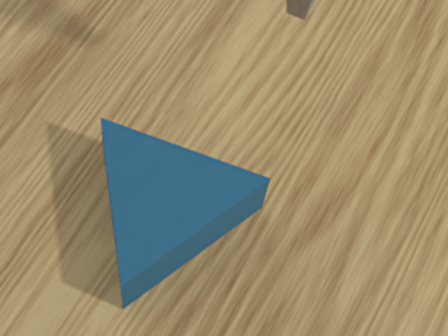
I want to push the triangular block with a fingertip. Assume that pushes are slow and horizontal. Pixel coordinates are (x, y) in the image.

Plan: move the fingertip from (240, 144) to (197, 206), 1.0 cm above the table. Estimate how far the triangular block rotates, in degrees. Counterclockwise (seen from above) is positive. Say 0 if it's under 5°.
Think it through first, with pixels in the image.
In the image, it goes mostly down.
The center of mass is at (163, 205).
The push's line passes right of the center of mass.
Pushing down, right of the center of mass, turns it clockwise.
Answer: -22
